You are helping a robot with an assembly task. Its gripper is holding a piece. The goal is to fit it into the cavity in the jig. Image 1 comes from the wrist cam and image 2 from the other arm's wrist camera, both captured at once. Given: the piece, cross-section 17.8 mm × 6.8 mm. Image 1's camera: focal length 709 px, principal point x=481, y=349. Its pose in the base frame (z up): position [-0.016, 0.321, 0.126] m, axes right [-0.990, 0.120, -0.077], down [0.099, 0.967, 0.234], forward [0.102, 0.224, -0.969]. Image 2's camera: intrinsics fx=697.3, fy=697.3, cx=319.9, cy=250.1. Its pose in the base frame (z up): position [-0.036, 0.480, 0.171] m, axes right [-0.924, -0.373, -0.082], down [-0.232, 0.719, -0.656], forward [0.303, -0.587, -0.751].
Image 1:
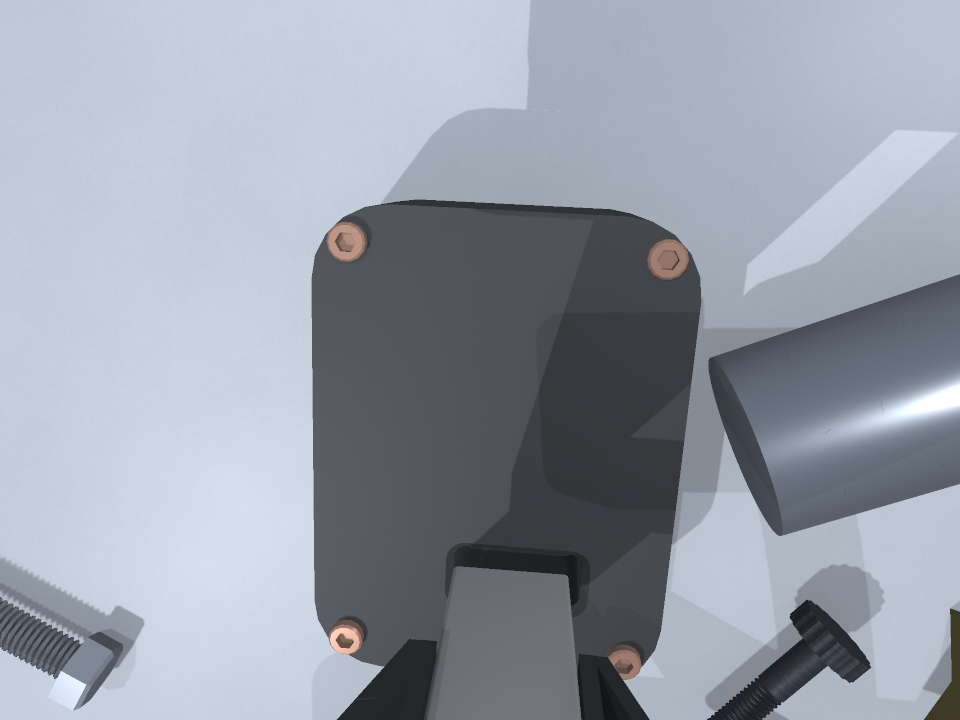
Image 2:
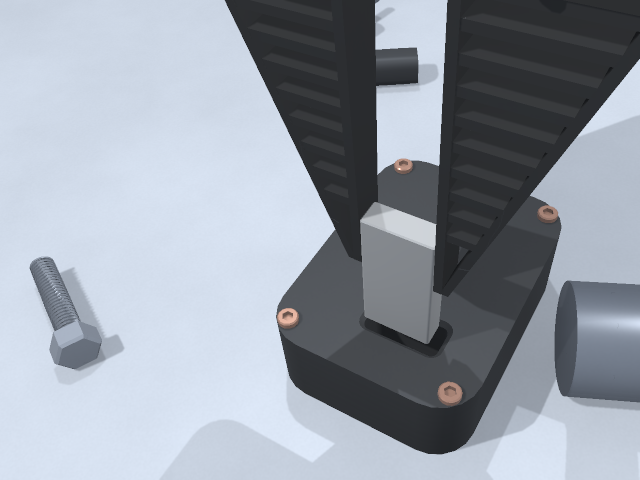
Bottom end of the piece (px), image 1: x=509, y=588
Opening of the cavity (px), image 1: x=516, y=580
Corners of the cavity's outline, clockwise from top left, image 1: x=454, y=548, x=583, y=559, x=578, y=612, x=451, y=601
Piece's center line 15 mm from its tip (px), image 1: x=506, y=650
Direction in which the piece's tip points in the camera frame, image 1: [0.07, -0.23, 0.97]
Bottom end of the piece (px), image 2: x=401, y=321
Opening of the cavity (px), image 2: x=405, y=325
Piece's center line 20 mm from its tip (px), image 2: x=402, y=270
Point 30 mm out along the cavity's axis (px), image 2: x=406, y=247
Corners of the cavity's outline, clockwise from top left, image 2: x=378, y=297, x=450, y=328, x=434, y=356, x=361, y=323
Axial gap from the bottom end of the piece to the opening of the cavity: 1.8 mm
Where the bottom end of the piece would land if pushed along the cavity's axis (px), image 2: x=401, y=325
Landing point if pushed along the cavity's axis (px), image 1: x=510, y=582
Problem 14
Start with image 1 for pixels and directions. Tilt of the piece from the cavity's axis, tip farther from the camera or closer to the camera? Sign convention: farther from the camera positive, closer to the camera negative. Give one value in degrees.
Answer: 0
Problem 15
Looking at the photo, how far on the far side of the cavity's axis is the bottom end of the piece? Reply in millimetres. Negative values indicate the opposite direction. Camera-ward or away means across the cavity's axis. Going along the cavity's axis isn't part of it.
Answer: 0.4
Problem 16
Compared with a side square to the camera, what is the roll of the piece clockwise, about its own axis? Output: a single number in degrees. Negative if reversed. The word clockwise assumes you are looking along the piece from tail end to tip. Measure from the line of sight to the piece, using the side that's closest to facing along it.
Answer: 1
